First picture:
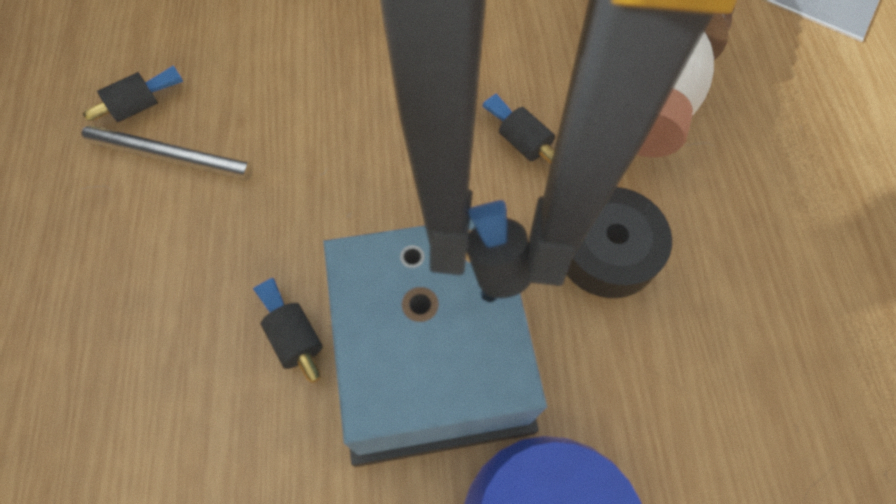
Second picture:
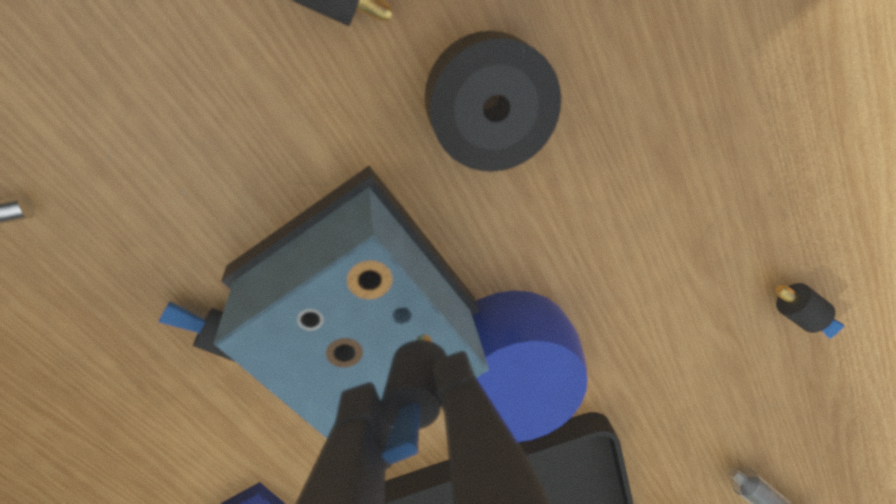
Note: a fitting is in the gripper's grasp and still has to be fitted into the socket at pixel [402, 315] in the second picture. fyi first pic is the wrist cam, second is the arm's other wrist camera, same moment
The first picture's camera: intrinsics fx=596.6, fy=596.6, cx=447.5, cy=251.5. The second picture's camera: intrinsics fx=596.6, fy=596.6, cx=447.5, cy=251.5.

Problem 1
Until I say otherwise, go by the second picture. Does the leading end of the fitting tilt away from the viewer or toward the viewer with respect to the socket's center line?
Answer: Away
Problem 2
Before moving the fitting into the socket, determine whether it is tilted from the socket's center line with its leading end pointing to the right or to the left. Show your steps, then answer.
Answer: Leading end at (424, 339)
30 mm back along its center line: (408, 414)
If it were straight, that would be at (439, 414)
The difference has a component of 30.6 px to the left
At about 4.18 px/mm, that's 30.6 / 4.18 = 7.3 mm
Its tail end leans asin(7.3 / 30) = 14° that way, so its leading end points to the right
=> Right
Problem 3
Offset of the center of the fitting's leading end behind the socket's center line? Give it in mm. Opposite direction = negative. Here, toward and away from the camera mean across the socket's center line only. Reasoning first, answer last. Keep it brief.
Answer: The second picture: leading end at (424, 339), socket at (402, 315)
The first picture: leading end at (509, 290), socket at (489, 293)
Let g be the gap along the axis, d the offset away from the second picture's camera, and s the offset to the right in the second picture
s ≈ 5.3 mm
In the second picture it looks 7.5 mm out along the axis: 0.58 g + 0.82 d - 0.02 s = 7.5
In the first picture it looks 2.0 mm out along the axis: 0.35 g - 0.94 d - 0.04 s = 2.0
Solving: g = 10.8 mm, d = 1.7 mm
=> 1.7
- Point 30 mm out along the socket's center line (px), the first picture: (499, 253)
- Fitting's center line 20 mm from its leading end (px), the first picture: (500, 257)
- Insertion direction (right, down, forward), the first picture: [-0.02, 0.41, 0.91]
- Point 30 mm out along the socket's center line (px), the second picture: (412, 383)
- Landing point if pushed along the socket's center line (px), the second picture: (420, 317)
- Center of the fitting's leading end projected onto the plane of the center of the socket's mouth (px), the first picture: (505, 303)
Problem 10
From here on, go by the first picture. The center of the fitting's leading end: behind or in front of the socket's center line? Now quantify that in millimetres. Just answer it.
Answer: 1.7 mm in front
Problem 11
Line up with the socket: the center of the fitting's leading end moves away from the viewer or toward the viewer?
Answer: Away
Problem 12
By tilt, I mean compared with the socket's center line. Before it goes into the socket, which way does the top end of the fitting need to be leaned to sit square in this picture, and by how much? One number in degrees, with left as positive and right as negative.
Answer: -14°
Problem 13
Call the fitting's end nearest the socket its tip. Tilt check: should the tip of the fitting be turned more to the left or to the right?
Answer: left
